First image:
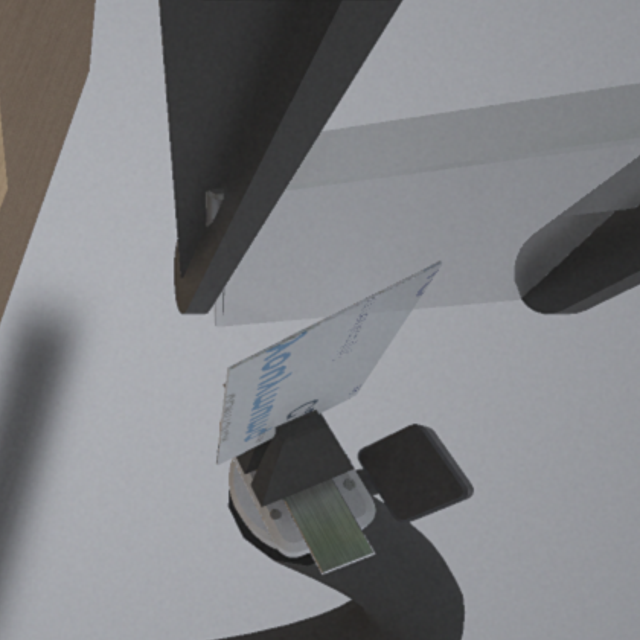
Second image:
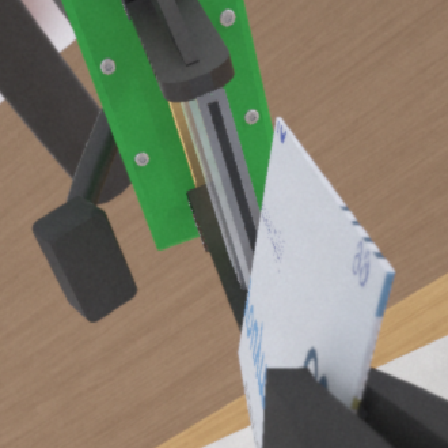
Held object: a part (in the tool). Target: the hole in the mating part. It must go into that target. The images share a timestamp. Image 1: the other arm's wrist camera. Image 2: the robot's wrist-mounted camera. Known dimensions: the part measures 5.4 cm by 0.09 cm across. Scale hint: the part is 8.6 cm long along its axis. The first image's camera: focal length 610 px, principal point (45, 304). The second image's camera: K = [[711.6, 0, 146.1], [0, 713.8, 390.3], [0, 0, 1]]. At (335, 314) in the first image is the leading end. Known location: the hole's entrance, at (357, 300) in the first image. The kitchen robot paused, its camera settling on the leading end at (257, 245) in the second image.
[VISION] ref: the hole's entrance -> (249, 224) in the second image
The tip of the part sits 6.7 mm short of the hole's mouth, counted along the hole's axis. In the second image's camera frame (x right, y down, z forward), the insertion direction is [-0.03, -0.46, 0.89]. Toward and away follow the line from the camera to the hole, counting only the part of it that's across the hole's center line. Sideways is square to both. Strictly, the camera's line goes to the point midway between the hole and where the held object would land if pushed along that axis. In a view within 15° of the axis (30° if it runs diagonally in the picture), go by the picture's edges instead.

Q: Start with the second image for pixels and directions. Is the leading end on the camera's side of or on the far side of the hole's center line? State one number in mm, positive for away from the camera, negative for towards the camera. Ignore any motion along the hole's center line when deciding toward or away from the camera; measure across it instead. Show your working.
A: The second image: leading end at (257, 245), hole at (249, 224)
The first image: leading end at (335, 314), hole at (357, 300)
Let g be the gap along the axis, d the offset away from the second image's camera, and s the offset to the right in the second image
s ≈ -0.8 mm
In the second image it looks 4.9 mm out along the axis: 0.29 g + 0.96 d + 0.01 s = 4.9
In the first image it looks 4.6 mm out along the axis: 0.45 g + 0.3 d - 0.84 s = 4.6
Solving: g = 6.7 mm, d = 3.1 mm
Answer: 3.1
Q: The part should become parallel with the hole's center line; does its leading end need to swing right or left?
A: left
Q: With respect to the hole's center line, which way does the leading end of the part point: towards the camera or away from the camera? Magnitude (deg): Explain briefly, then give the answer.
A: If it were straight, the part would be seen about 19° from end-on
It's seen about 20° from end-on
Its rear end leans 20 - 19 = 1° away from the camera, so its leading end points towards the camera
Answer: 1° towards
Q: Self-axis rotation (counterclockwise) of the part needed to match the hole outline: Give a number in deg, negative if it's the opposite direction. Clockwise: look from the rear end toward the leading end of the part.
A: 25
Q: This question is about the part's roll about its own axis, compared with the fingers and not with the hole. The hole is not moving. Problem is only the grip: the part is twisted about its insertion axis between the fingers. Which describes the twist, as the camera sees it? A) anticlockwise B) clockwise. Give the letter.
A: B
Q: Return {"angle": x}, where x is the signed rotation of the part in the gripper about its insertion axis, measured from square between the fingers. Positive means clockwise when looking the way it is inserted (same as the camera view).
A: {"angle": 5}
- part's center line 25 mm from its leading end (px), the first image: (316, 359)
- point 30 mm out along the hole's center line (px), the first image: (332, 348)
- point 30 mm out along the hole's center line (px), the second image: (273, 264)
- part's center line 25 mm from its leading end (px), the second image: (271, 288)
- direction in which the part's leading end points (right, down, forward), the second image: [0.03, -0.51, 0.86]
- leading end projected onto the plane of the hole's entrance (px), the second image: (252, 237)
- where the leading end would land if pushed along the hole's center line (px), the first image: (341, 302)
